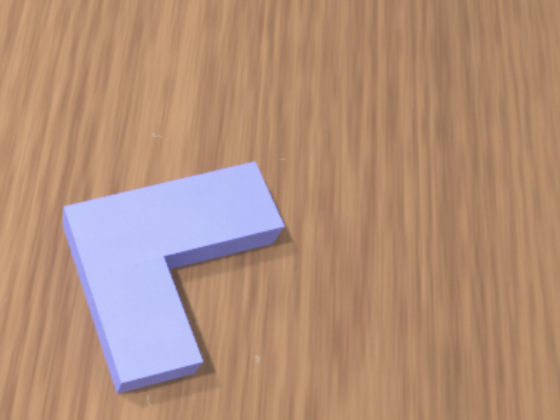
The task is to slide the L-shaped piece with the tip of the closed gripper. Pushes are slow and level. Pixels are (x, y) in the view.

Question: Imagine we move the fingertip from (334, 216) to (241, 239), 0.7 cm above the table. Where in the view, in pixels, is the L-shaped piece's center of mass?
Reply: (160, 258)

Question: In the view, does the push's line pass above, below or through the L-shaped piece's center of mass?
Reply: Through it

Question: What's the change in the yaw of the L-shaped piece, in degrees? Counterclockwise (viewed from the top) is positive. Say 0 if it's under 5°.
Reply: 0
